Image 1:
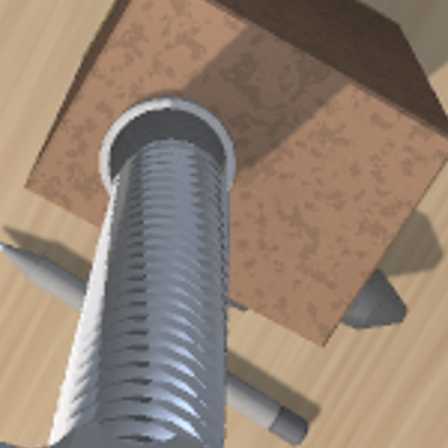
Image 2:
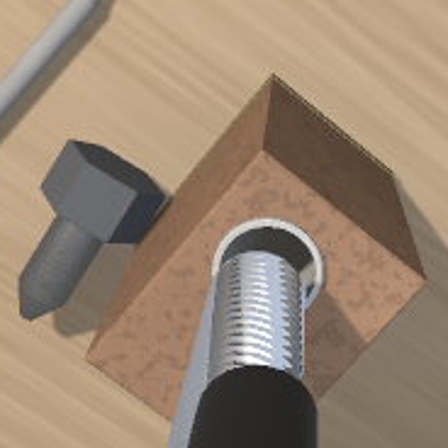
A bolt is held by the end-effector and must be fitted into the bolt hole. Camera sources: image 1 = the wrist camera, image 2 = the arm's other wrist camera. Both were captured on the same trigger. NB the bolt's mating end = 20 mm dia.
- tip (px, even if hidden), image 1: (172, 192)
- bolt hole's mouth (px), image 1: (167, 164)
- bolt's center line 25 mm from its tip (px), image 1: (163, 255)
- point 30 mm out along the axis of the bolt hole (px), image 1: (156, 231)
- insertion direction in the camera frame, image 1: [0.00, -0.26, 0.97]
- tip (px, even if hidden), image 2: (257, 293)
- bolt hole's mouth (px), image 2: (267, 272)
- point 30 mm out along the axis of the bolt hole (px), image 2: (262, 329)
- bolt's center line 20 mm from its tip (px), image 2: (251, 333)
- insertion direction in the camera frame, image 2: [-0.02, -0.28, 0.96]
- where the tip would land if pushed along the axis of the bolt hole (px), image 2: (259, 277)
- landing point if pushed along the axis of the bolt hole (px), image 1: (174, 173)
